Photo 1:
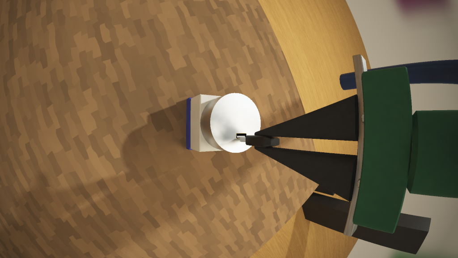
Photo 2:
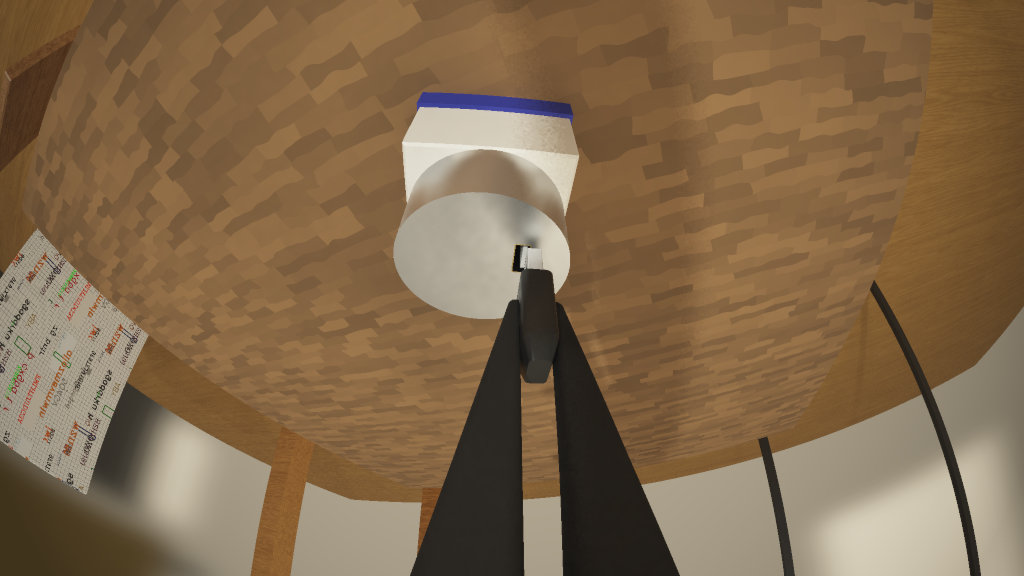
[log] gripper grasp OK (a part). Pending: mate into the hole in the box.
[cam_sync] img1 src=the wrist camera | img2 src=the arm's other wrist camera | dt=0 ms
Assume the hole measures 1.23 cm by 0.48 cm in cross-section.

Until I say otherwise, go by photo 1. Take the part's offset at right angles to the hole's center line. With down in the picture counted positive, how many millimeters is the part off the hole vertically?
3 mm
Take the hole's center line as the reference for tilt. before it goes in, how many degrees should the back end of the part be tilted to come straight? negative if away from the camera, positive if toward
+3°
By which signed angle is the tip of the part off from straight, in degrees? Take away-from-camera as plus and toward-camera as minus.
-3°
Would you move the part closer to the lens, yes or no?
Yes
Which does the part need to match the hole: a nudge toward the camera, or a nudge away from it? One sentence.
It needs a nudge toward the camera.
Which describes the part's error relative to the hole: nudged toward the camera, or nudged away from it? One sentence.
It's nudged away from the camera.
